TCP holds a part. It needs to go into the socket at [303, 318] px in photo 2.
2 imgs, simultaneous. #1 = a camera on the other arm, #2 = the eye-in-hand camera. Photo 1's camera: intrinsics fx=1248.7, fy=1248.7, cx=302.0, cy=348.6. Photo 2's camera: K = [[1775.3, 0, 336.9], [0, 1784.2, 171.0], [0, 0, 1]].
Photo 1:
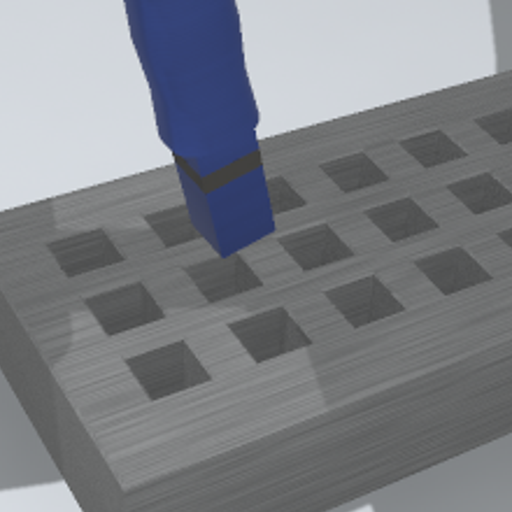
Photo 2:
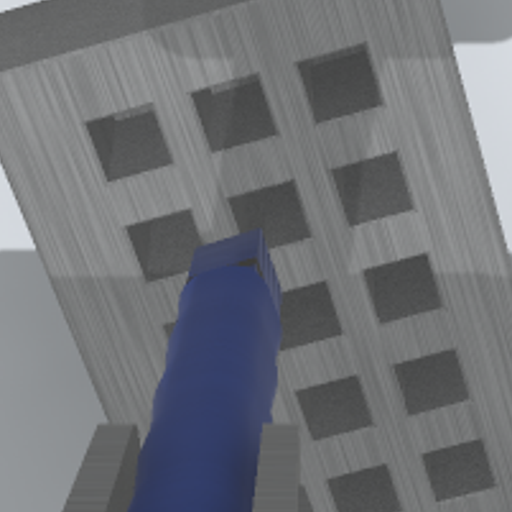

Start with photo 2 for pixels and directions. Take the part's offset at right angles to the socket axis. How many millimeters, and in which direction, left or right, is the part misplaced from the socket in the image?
8.5 mm, left
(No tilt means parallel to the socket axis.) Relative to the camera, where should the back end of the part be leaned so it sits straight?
Away from the camera
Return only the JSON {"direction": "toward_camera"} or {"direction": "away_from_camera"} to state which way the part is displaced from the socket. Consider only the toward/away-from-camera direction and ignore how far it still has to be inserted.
{"direction": "toward_camera"}
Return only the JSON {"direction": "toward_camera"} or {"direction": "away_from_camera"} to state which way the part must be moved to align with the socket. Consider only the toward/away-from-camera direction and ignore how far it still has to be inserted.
{"direction": "away_from_camera"}
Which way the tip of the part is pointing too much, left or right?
It points too much to the right.
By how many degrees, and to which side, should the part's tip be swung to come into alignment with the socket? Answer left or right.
3 degrees, left
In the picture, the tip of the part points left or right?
right
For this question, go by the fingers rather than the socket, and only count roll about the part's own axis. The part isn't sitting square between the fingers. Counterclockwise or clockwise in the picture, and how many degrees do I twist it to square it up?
Clockwise, 18°
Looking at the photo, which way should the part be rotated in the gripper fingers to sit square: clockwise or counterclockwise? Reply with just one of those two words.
clockwise
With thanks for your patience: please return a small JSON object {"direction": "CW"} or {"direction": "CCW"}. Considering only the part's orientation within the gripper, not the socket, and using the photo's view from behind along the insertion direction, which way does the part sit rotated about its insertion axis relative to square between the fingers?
{"direction": "CCW"}
